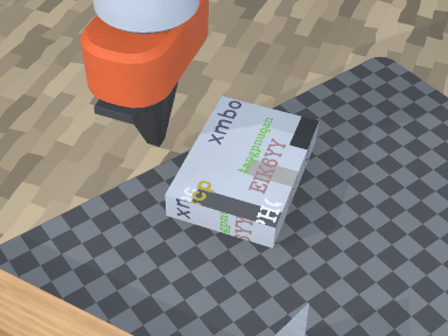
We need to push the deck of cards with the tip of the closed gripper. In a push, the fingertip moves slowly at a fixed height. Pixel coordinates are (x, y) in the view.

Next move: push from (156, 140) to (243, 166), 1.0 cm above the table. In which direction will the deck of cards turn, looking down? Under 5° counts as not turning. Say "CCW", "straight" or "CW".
straight
